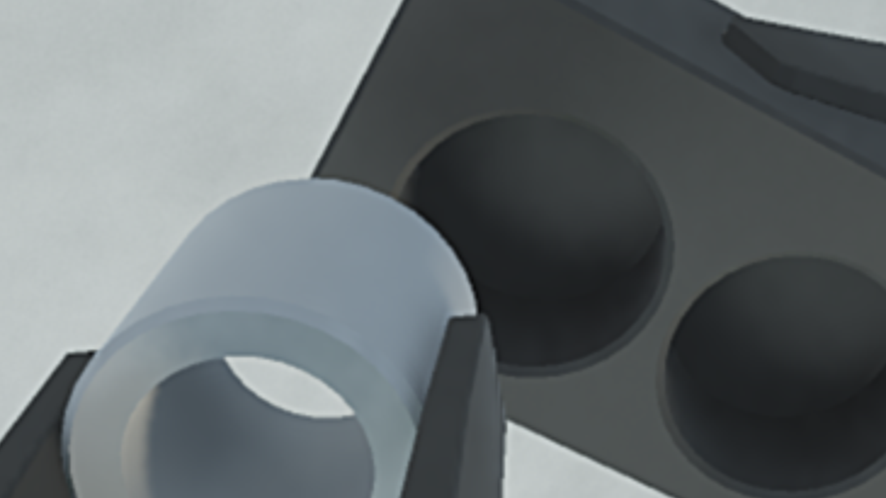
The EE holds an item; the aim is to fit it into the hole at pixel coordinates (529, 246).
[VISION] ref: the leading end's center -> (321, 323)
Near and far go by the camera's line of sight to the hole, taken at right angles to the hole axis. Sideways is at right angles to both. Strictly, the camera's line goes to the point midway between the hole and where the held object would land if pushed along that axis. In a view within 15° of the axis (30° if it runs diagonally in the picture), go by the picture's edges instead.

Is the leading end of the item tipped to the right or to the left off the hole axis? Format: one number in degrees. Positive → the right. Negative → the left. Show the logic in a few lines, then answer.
Leading end at (321, 323)
20 mm back along its center line: (273, 420)
If it were straight, that would be at (274, 419)
The difference has a component of 1.0 px to the left
At about 12.44 px/mm, that's 1.0 / 12.44 = 0.1 mm
Its rear end leans asin(0.1 / 20) = 0° that way
Answer: 0
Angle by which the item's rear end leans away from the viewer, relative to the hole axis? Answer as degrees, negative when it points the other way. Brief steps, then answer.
If it were straight, the item would be seen about 26° from end-on
It's seen about 26° from end-on
Its rear end leans 26 - 26 = 0°
Answer: 0
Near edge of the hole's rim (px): (574, 125)
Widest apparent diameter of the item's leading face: 317 px
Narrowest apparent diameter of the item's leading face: 277 px
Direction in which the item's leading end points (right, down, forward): [-0.08, -0.35, 0.93]
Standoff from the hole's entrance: 28.2 mm
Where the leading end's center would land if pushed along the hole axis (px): (372, 220)
